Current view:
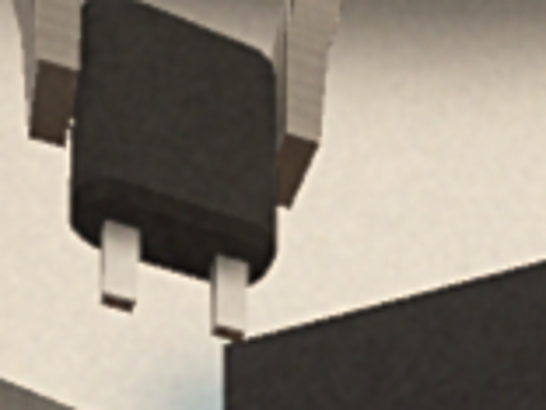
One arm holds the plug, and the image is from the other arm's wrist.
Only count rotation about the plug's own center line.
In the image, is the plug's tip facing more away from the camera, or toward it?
Toward
